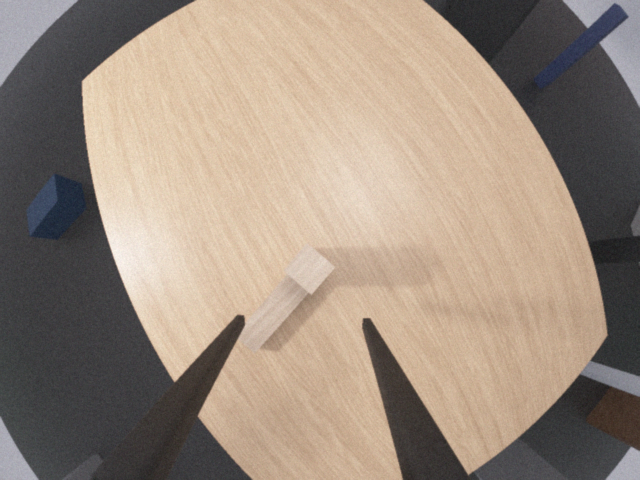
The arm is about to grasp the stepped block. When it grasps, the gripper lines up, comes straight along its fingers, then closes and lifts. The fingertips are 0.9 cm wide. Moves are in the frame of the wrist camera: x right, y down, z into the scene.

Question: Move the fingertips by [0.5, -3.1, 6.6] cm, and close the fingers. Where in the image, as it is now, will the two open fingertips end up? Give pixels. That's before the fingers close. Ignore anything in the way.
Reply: [270, 260] and [355, 262]

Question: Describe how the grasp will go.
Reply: It's held firmly, and lifts cleanly.

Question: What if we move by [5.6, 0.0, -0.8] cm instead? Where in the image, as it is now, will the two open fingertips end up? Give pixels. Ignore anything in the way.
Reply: [338, 325] and [452, 320]

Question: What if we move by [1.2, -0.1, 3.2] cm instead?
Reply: [273, 306] and [372, 307]

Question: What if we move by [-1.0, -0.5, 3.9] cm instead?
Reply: [246, 298] and [341, 300]

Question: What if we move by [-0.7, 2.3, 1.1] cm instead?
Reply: [241, 346] and [348, 350]

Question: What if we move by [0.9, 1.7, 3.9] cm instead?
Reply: [271, 326] and [365, 328]

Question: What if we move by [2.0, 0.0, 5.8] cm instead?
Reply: [288, 300] and [375, 300]

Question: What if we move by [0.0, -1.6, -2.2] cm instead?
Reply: [232, 302] and [369, 306]

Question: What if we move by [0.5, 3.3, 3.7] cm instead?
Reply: [266, 346] and [359, 348]
